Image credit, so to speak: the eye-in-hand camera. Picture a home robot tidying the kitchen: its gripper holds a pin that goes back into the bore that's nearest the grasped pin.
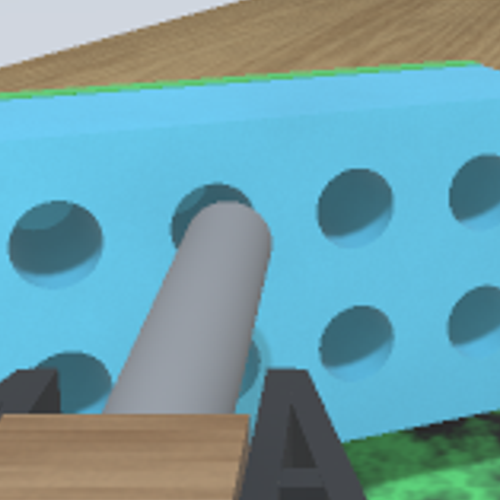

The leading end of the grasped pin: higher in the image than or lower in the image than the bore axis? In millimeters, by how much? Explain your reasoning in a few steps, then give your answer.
Leading end at (228, 242), bore at (214, 225)
Gap along the axis ≈ 9.8 mm
Pushed straight in, it lands at (213, 225)
Its miss has a component of 0.3 px up in the image
Scale that way ≈ 5.7 px/mm
Offset = 0.3 / 5.7 = 0.1 mm
Final answer: higher, 0.1 mm

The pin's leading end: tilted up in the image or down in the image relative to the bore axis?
up

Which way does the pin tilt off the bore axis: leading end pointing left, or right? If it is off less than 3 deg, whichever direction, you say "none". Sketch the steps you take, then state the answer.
Leading end at (228, 242)
50 mm back along its center line: (175, 398)
If it were straight, that would be at (340, 368)
The difference has a component of 158.1 px left
At about 8.45 px/mm, that's 158.1 / 8.45 = 18.7 mm
Its rear end leans asin(18.7 / 50) = 22° that way, so its leading end points right
Final answer: right
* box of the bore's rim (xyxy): [170, 183, 256, 267]
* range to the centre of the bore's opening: 18.1 cm
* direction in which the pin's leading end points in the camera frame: [0.00, -0.25, 0.97]
